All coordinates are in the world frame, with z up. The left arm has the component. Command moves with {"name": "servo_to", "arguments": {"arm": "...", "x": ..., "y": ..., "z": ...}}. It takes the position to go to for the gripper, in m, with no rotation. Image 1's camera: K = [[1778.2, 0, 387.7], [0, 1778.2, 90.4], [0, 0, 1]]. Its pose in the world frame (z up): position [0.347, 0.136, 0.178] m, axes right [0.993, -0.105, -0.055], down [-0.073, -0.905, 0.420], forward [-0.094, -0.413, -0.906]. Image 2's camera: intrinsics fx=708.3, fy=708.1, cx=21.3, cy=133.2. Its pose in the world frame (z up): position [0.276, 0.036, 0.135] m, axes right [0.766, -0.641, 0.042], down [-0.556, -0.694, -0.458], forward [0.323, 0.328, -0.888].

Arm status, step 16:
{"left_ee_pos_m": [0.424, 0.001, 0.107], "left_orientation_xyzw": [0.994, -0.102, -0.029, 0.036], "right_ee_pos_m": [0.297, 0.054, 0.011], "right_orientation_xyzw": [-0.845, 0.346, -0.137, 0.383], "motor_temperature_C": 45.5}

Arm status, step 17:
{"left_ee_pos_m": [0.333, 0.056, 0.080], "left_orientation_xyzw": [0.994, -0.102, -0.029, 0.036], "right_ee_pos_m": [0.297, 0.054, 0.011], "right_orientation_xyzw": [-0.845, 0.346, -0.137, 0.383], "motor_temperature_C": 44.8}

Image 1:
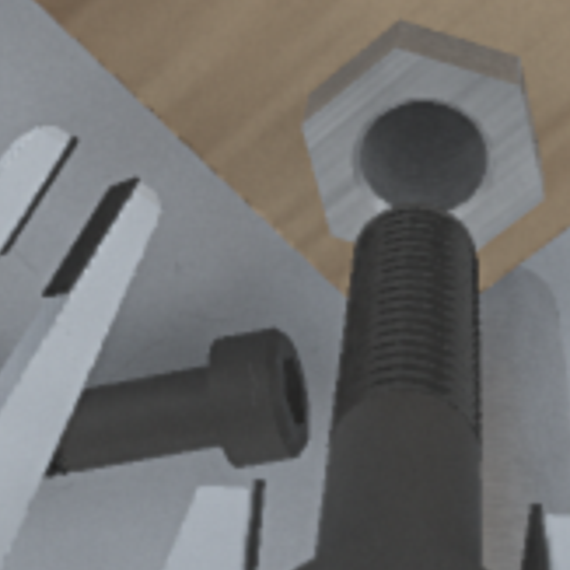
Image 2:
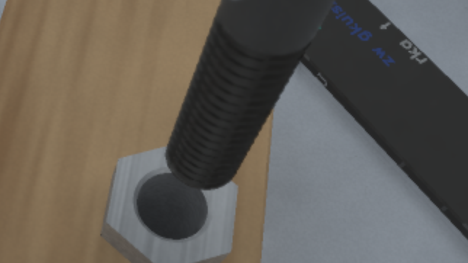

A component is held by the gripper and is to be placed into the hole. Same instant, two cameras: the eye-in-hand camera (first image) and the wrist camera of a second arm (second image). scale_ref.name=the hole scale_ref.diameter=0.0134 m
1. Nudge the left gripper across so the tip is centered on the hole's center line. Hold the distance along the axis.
{"name": "servo_to", "arguments": {"arm": "left", "x": 0.333, "y": 0.056, "z": 0.080}}
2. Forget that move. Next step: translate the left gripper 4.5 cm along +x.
{"name": "servo_to", "arguments": {"arm": "left", "x": 0.378, "y": 0.056, "z": 0.080}}
